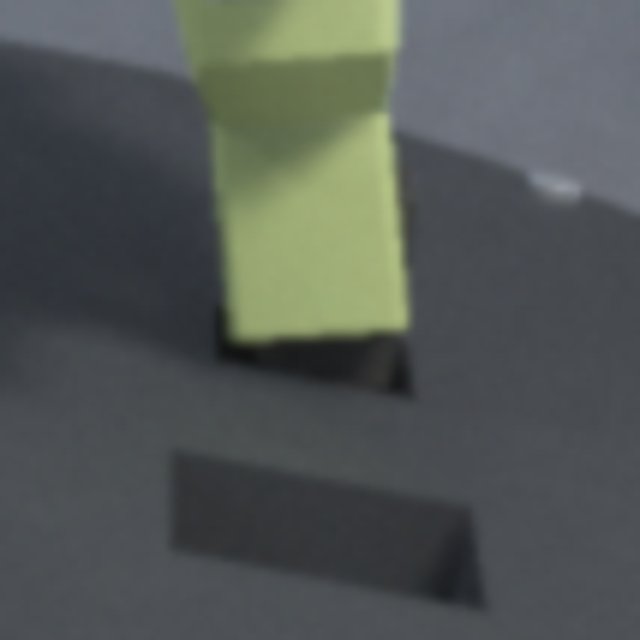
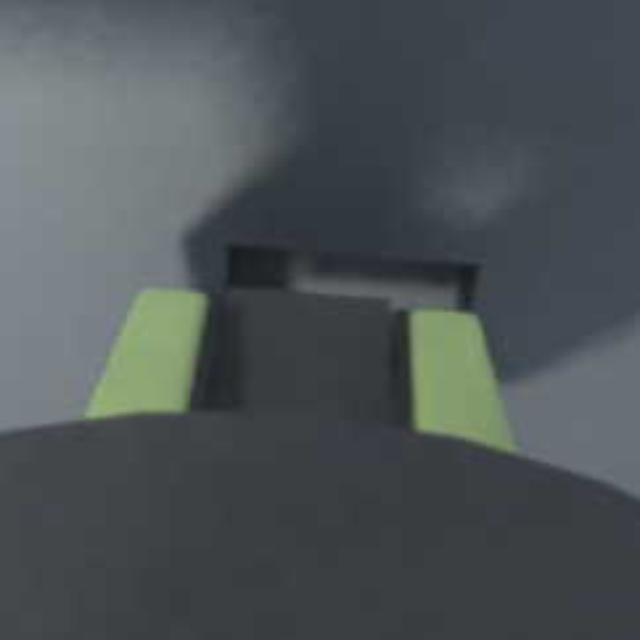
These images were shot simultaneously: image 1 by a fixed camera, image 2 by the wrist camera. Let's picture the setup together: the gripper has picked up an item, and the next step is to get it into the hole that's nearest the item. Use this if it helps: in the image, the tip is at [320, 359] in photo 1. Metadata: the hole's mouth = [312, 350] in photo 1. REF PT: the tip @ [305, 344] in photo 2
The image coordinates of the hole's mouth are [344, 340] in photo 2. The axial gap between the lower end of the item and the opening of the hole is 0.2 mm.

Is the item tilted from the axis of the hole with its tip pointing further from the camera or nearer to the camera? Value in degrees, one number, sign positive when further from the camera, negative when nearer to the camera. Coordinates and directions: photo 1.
0
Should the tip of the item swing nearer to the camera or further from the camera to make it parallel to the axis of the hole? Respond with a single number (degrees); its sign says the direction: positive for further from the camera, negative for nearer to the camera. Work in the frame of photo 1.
0
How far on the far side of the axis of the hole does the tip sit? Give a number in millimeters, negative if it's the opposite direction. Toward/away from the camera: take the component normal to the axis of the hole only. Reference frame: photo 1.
-4
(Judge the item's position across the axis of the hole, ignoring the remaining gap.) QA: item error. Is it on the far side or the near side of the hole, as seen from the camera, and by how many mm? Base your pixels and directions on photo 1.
Near side, 4 mm
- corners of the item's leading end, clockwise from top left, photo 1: [258, 330], [379, 352], [383, 389], [259, 366]
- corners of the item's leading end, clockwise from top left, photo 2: [233, 286], [385, 298], [373, 398], [230, 387]
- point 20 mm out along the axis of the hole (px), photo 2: [335, 524]
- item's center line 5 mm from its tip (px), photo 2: [302, 386]
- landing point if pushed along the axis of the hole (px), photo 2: [305, 342]
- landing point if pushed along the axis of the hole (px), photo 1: [319, 361]
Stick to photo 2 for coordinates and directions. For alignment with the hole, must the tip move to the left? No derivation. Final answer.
no
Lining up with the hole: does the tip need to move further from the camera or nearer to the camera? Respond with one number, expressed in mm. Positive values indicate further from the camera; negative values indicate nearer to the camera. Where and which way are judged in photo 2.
-1
